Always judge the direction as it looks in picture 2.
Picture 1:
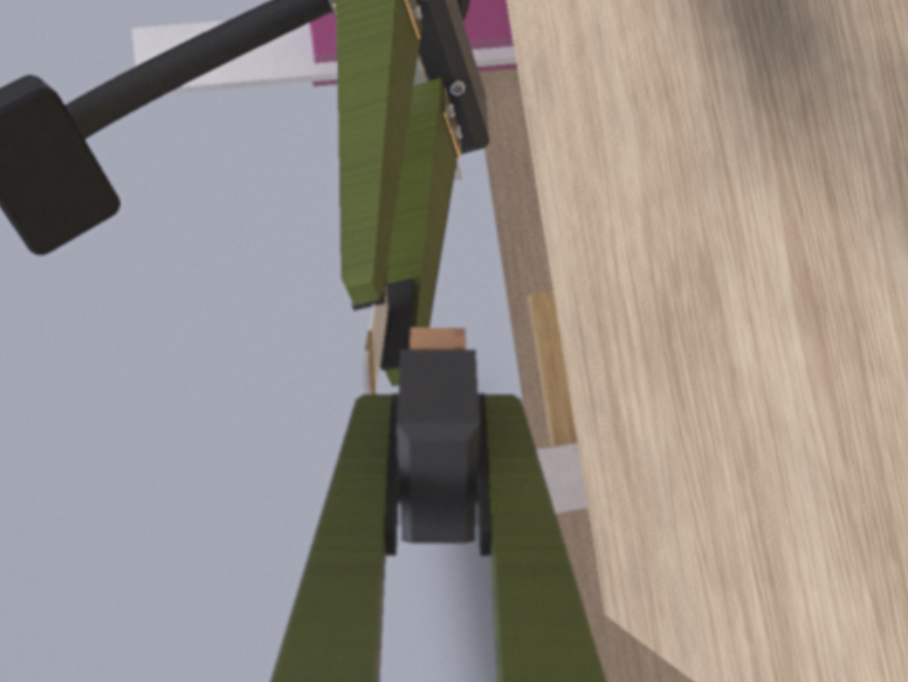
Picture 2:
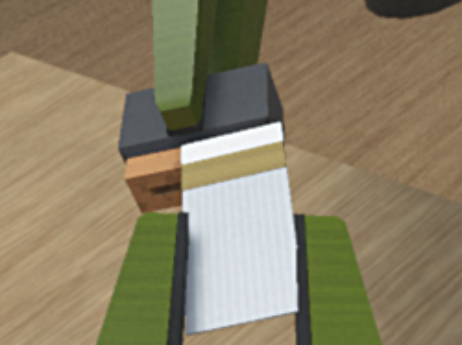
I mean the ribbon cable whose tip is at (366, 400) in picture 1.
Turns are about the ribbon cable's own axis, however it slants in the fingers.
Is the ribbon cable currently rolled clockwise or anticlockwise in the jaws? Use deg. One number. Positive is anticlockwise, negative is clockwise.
16
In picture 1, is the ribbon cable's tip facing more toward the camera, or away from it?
Toward
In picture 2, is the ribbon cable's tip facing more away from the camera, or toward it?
Away
